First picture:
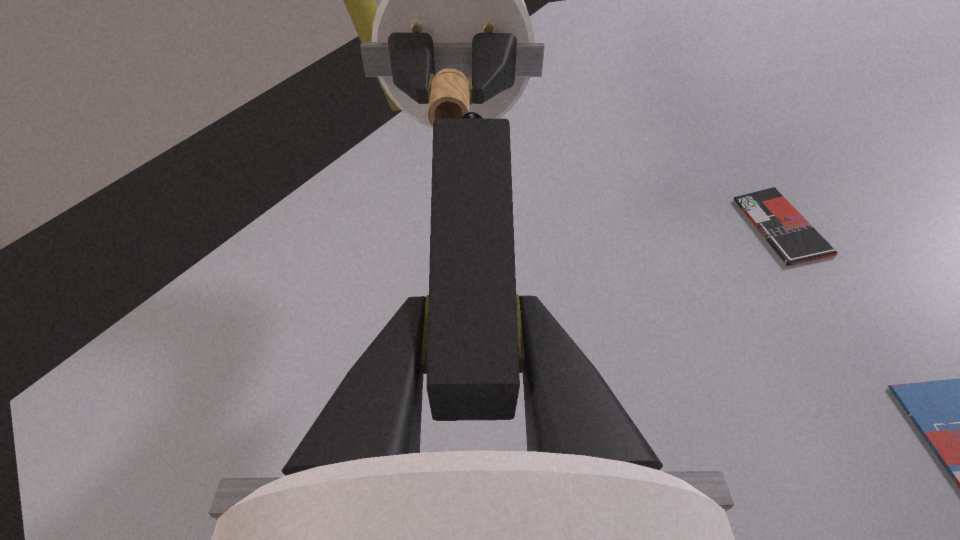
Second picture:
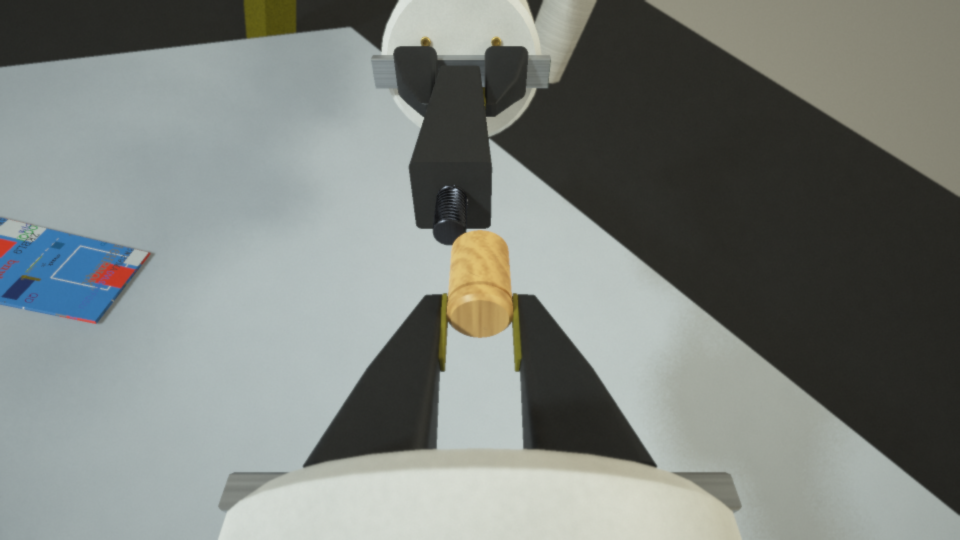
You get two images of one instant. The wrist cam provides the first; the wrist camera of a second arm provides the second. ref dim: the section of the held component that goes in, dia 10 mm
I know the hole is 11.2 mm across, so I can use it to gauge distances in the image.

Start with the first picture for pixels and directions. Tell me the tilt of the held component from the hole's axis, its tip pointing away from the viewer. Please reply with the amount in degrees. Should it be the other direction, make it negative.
0
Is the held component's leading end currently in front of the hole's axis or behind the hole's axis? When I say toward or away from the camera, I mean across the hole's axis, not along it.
In front
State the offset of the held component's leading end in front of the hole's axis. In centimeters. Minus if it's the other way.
0.16
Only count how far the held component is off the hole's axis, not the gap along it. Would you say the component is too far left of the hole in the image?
No
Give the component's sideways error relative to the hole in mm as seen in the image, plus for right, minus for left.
+8.7 mm
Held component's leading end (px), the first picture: [471, 123]
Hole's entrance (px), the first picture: [448, 116]
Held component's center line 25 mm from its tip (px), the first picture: [471, 163]
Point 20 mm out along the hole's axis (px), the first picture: [446, 146]
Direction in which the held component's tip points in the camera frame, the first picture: [-0.02, -0.76, 0.65]
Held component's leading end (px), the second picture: [449, 233]
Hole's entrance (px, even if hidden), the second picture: [479, 252]
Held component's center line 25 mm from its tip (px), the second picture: [452, 185]
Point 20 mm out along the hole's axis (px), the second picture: [479, 210]
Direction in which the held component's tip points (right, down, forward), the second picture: [0.00, 0.69, -0.72]
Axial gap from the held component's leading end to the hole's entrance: 0.70 cm
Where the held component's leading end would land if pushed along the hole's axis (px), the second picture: [448, 249]
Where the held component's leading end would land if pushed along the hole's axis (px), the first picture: [471, 113]
